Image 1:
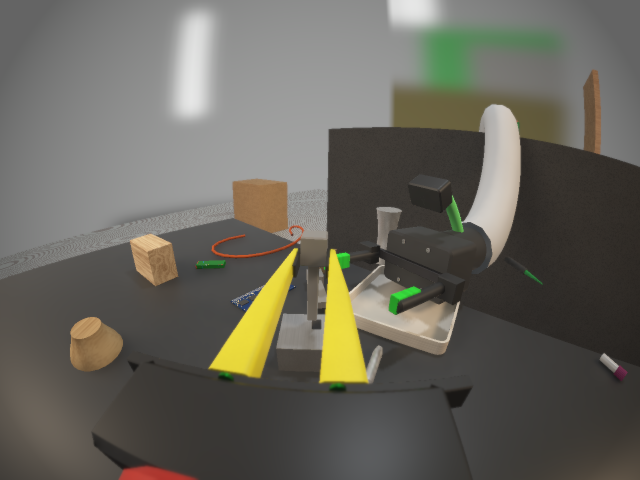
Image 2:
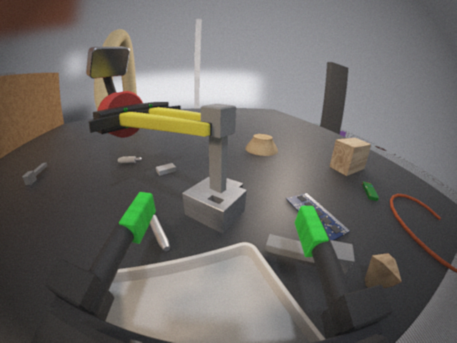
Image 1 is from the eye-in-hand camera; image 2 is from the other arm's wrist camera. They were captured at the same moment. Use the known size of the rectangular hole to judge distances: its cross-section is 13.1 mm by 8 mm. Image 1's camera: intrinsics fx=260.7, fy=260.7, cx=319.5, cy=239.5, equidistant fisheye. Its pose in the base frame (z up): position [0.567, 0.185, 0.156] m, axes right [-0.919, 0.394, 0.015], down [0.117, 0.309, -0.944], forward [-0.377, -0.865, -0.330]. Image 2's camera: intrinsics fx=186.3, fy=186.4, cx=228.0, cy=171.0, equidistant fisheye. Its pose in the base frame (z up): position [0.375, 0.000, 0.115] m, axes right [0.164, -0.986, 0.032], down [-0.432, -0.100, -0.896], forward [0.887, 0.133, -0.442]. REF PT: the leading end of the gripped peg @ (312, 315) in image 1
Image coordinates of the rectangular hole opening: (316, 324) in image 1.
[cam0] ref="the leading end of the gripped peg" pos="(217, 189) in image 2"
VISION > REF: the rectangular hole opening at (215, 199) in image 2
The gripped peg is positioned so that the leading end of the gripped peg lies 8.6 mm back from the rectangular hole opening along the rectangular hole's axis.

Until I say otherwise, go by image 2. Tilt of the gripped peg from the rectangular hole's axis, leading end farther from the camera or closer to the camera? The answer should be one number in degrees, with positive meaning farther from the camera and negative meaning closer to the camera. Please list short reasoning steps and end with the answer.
If it were straight, the gripped peg would be seen about 58° from end-on
It's seen about 57° from end-on
Its top leans 58 - 57 = 1° closer to the camera, so its leading end points farther from the camera
So: 1

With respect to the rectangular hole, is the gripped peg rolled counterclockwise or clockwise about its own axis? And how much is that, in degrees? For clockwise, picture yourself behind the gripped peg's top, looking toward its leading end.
4° clockwise

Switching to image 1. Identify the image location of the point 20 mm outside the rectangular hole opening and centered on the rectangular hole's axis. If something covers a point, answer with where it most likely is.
(316, 304)

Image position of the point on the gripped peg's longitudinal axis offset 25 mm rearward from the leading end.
(313, 288)

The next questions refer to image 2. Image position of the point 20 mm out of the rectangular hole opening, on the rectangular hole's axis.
(215, 178)

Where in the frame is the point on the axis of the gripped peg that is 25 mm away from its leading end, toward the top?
(218, 161)

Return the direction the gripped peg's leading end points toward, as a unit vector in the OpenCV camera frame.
[-0.03, 0.89, 0.46]

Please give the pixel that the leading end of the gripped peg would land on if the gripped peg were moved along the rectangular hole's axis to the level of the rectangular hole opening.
(217, 197)

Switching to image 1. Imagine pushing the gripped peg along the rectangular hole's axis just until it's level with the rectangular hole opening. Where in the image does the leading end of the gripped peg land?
(312, 324)

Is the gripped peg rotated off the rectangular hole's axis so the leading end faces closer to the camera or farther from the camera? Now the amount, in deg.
1° closer
